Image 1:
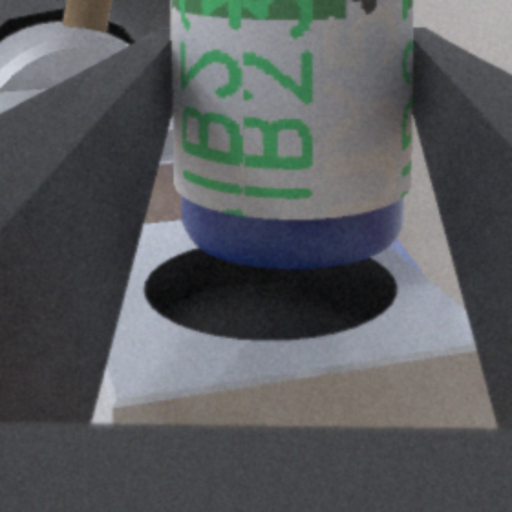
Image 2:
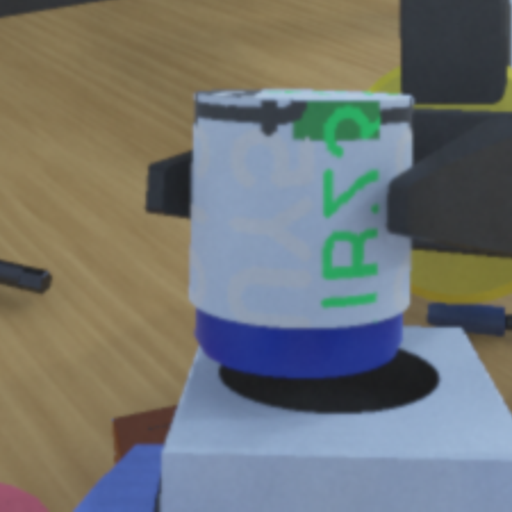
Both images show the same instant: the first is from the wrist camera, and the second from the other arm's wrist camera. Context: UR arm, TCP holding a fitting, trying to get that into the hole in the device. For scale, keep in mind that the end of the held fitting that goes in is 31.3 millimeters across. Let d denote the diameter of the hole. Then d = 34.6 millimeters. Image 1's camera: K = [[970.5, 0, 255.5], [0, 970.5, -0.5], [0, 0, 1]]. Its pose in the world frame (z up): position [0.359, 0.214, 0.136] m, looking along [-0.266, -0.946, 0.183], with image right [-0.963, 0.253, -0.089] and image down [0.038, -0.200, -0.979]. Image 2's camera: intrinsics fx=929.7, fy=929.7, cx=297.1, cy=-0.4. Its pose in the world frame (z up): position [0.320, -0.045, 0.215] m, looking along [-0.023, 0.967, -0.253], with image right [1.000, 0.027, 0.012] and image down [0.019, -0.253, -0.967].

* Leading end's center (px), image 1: (292, 227)
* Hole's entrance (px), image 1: (270, 282)
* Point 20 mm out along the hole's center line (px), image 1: (269, 140)
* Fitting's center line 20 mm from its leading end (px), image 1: (292, 89)
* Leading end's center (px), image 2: (298, 343)
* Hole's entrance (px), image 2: (328, 371)
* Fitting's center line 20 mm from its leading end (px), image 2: (301, 210)
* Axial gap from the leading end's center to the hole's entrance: 5.6 mm
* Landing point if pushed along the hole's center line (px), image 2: (297, 381)
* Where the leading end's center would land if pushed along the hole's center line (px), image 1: (292, 265)
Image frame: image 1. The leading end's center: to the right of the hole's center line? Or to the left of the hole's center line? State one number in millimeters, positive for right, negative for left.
3.1
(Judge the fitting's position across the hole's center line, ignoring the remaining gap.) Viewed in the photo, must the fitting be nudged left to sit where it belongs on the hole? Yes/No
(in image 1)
Yes
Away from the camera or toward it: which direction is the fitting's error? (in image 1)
Away from the camera.
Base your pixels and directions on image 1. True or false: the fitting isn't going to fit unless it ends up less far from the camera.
True
